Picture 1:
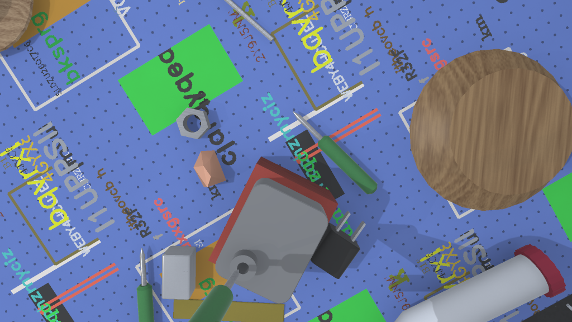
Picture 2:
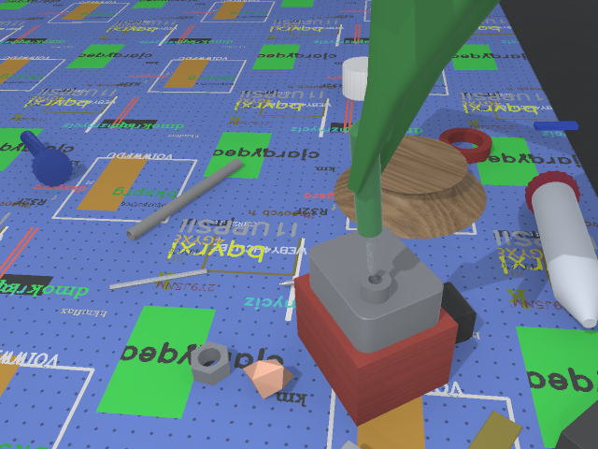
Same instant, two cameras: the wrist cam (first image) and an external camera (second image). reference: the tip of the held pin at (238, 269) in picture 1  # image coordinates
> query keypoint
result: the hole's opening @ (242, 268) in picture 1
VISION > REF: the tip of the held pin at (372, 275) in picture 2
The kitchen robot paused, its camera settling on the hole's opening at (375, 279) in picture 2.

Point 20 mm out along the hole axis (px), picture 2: (377, 244)
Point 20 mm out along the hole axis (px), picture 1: (238, 285)
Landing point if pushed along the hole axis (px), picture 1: (239, 267)
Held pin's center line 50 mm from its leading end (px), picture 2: (367, 188)
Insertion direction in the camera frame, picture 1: [0.00, -0.09, 1.00]
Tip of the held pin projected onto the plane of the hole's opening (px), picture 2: (372, 281)
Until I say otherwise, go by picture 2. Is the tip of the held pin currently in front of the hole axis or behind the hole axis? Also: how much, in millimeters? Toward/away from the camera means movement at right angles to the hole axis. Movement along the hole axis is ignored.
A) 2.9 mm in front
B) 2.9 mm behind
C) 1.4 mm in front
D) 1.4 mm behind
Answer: C
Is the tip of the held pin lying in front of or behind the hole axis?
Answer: In front
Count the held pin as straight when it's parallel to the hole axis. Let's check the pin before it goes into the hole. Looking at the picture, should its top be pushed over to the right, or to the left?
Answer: Right
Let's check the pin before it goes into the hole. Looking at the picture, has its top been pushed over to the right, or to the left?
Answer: Left
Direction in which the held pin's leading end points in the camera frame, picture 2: [0.12, 0.72, 0.68]
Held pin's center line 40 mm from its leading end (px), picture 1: (213, 309)
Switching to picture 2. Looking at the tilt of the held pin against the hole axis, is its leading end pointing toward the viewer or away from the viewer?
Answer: Away
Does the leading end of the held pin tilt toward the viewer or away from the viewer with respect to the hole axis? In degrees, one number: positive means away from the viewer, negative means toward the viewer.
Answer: +7
